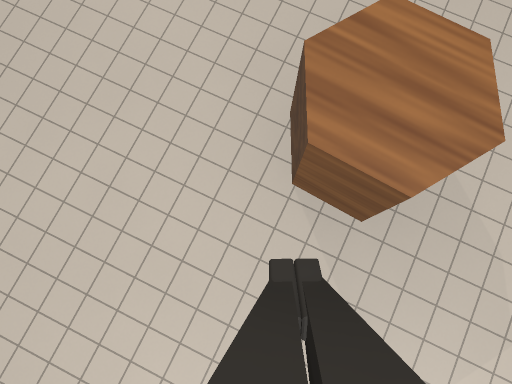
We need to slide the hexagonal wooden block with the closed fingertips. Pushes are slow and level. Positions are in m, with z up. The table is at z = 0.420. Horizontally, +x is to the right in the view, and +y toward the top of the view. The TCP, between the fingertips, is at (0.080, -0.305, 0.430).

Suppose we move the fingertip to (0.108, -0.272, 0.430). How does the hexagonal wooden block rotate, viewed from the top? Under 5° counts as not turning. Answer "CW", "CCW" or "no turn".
CCW
